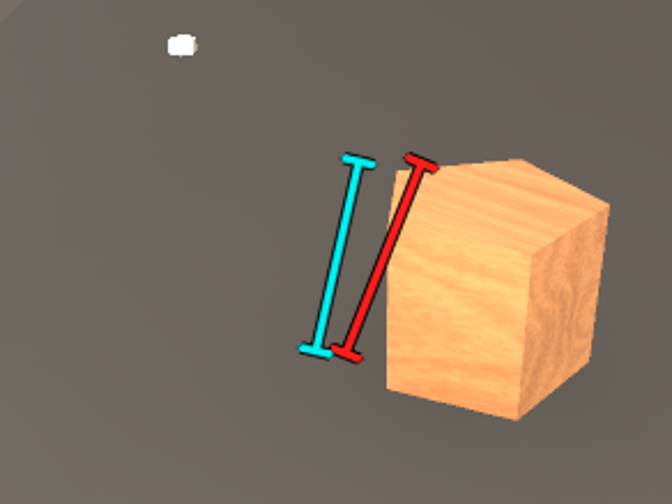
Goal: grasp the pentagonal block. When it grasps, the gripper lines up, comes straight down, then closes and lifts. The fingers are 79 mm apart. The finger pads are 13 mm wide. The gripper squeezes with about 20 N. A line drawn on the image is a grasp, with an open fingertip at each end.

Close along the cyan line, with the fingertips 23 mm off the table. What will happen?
The fingers miss it, and close on air.
